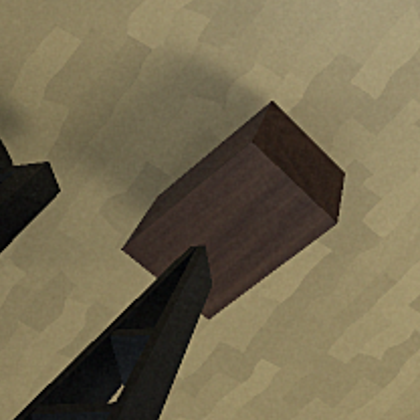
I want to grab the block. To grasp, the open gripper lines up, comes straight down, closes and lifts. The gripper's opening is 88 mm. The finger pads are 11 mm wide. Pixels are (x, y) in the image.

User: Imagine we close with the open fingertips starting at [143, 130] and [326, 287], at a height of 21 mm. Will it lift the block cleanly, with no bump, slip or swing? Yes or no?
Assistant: Yes
